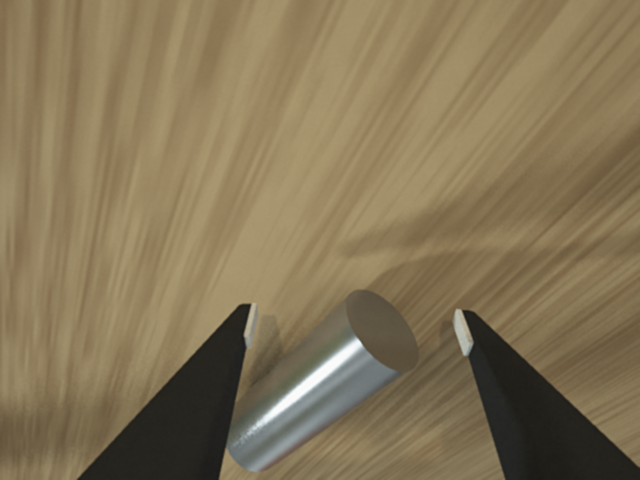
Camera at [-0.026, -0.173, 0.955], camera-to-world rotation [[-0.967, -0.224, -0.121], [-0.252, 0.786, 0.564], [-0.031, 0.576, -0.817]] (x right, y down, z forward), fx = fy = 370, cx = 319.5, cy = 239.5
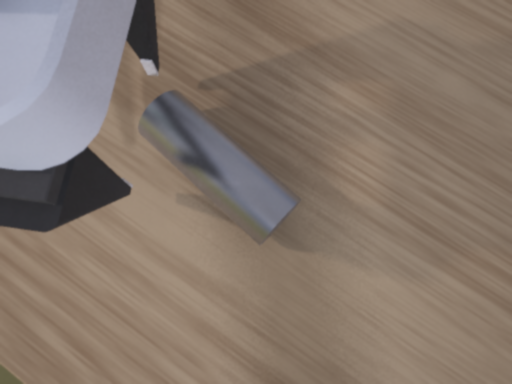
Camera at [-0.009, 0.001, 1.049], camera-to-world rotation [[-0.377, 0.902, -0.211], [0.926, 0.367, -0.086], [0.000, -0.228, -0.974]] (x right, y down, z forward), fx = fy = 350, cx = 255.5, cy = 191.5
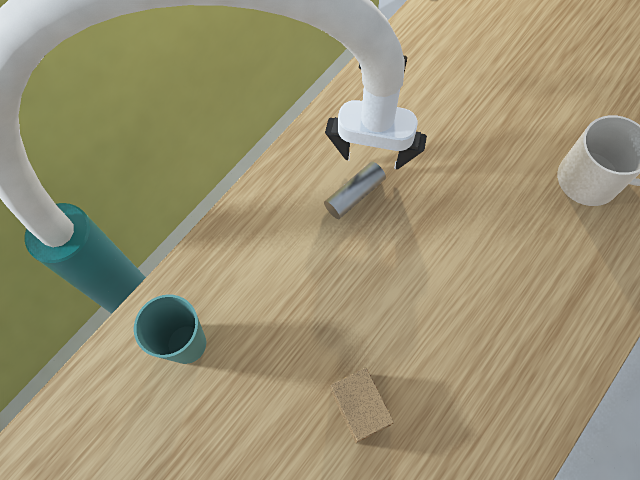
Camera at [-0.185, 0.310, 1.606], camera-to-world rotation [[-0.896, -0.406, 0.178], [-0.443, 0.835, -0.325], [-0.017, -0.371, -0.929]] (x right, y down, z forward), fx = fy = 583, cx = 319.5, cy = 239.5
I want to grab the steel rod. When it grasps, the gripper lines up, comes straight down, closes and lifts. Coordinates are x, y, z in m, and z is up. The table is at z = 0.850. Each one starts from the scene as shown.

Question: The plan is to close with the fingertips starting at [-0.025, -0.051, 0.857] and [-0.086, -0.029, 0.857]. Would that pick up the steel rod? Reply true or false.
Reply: true

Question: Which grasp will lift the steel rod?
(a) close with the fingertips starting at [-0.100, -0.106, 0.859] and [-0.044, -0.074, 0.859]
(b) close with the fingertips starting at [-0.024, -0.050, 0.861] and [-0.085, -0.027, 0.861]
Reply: (b)

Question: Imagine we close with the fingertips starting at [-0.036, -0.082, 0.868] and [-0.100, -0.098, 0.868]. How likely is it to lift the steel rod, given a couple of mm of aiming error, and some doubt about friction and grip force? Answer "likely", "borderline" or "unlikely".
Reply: unlikely

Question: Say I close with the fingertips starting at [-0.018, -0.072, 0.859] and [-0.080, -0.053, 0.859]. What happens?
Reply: It's held firmly, and lifts cleanly.

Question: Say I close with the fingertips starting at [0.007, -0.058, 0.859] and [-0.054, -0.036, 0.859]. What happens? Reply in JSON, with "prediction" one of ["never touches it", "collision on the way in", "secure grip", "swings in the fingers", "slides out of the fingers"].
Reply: {"prediction": "collision on the way in"}

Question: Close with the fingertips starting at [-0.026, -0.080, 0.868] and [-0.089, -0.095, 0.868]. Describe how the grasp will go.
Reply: It slips out as the fingers close.

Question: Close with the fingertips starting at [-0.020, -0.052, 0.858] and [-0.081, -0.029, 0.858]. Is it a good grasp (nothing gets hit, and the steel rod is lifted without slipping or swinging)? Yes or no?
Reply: Yes

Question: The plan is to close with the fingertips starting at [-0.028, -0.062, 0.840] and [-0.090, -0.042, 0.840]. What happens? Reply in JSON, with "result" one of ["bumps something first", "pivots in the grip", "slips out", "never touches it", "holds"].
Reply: {"result": "bumps something first"}

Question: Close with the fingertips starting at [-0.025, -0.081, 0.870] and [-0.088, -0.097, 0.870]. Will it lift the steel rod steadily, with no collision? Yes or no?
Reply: No
